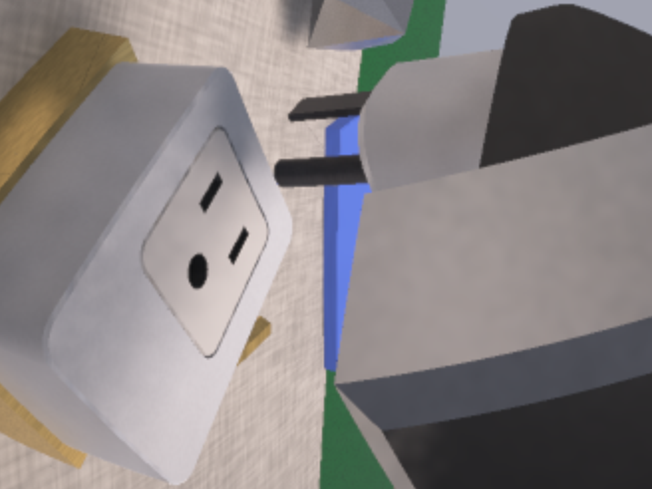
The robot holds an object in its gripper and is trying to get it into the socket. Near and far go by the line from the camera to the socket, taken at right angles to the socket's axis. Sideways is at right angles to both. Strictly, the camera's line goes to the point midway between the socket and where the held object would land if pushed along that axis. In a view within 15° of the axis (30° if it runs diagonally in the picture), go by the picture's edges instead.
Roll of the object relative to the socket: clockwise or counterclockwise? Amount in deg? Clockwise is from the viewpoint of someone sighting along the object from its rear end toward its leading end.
13° clockwise
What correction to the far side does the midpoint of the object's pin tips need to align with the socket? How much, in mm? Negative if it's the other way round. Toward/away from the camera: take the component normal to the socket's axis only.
-13.7
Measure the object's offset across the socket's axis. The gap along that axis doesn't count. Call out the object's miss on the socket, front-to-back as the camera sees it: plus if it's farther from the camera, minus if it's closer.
+13.7 mm
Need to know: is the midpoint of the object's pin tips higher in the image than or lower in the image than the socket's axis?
Higher
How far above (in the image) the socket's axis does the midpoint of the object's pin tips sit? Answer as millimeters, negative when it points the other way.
15.9
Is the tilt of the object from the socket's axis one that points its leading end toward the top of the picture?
No
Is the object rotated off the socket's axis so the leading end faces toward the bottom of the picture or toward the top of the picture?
Down
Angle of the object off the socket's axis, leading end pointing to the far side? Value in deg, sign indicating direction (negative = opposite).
6
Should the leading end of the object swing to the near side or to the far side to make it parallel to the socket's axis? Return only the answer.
Near side
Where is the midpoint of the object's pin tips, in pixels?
[294, 156]
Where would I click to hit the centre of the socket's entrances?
[212, 243]
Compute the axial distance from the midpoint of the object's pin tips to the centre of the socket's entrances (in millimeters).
6.7
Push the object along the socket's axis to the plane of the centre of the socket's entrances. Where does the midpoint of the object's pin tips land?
[260, 153]
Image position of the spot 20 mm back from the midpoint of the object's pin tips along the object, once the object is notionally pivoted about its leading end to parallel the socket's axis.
[403, 162]
